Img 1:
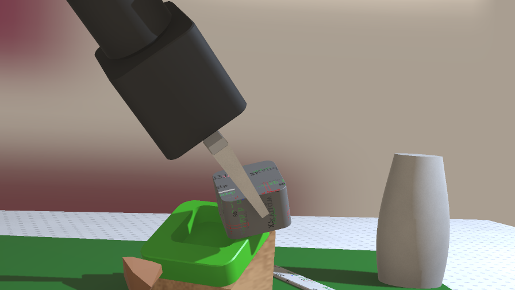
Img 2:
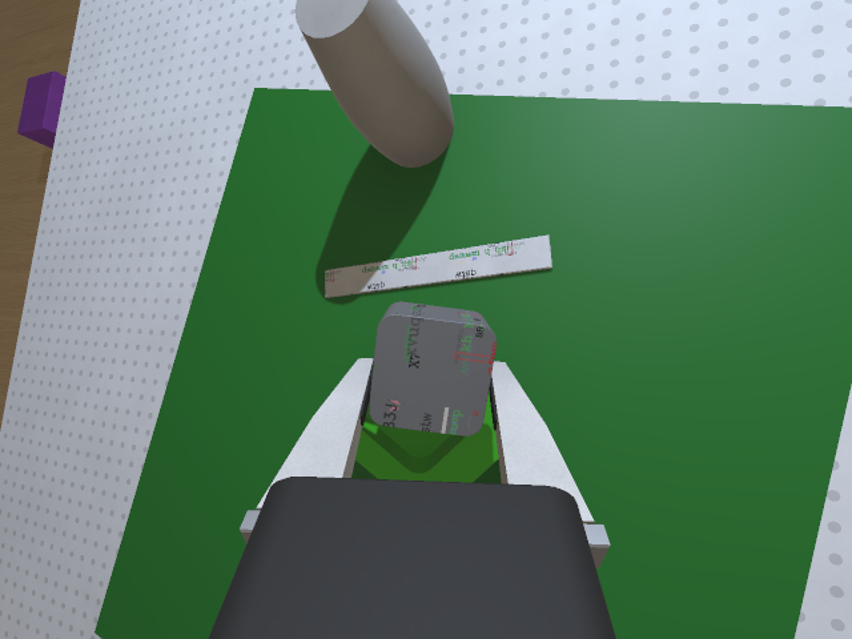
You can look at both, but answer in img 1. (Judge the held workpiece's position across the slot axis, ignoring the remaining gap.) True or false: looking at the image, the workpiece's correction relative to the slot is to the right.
False
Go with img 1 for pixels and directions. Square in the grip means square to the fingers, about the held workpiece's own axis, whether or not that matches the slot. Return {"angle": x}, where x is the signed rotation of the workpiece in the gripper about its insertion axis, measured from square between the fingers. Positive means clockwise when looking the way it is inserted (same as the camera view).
{"angle": 6.6}
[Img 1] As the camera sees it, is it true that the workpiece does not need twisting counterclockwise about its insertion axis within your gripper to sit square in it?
No
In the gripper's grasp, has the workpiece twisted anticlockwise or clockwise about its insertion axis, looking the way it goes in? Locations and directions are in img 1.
Clockwise
